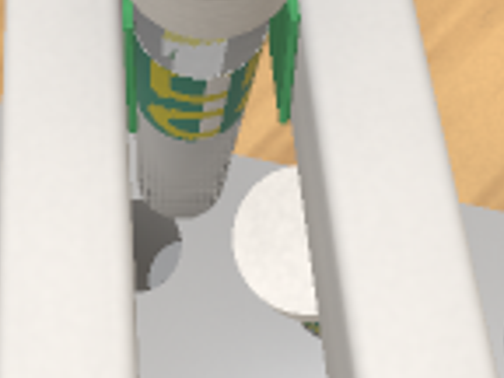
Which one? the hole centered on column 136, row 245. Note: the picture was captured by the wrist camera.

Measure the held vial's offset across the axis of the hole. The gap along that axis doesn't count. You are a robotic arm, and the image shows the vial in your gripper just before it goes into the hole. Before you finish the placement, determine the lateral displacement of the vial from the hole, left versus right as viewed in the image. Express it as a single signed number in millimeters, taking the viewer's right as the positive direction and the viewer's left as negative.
+6.4 mm

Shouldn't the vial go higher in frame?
No

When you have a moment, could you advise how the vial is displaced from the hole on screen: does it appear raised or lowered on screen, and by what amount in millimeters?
Raised, 7.0 mm

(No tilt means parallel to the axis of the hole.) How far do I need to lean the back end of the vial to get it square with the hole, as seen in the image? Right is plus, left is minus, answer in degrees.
-10.8°
